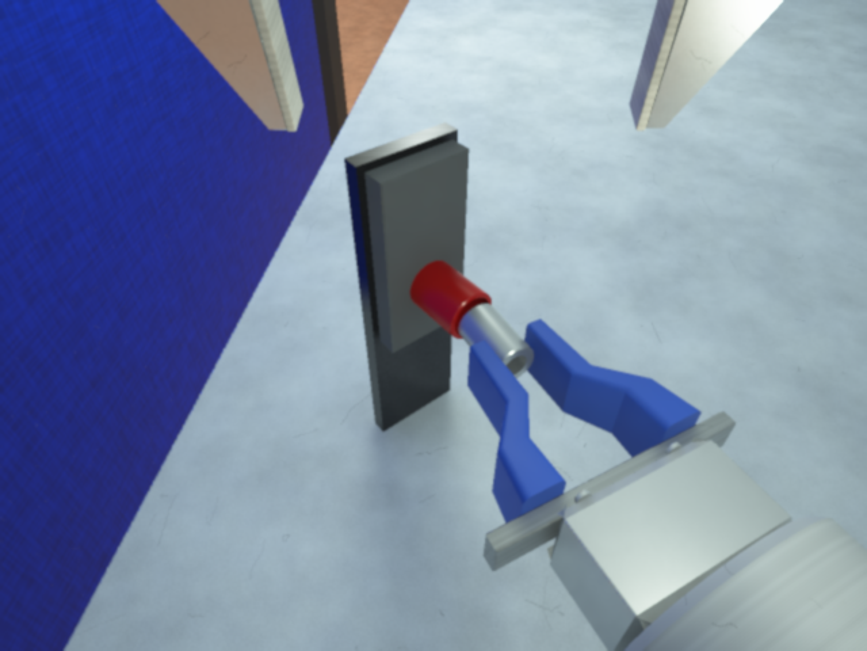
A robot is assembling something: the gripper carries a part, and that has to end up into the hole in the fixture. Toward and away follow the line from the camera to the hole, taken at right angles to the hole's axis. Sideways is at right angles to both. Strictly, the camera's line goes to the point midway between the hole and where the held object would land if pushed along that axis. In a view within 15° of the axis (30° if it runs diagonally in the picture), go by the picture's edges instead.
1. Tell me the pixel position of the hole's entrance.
[472, 316]
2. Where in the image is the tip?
[477, 321]
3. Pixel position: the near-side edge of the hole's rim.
[462, 309]
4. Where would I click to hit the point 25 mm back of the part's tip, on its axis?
[513, 363]
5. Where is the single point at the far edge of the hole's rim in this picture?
[481, 324]
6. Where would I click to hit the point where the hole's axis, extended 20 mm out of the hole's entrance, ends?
[507, 345]
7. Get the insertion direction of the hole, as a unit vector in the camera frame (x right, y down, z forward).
[-0.62, -0.54, 0.57]
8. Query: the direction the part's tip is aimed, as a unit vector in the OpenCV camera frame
[-0.47, -0.62, 0.63]
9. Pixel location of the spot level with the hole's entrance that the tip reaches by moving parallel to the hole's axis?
[472, 317]
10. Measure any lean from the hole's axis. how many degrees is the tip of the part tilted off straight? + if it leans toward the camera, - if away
-5°
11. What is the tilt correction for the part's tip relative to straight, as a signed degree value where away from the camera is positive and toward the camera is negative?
-5°
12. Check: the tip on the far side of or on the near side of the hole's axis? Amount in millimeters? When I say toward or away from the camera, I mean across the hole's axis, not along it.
0 mm
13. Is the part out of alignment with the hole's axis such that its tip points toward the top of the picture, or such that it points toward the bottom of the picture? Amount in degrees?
up, 9°
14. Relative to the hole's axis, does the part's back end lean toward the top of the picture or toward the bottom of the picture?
down
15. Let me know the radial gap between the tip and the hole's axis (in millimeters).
0 mm
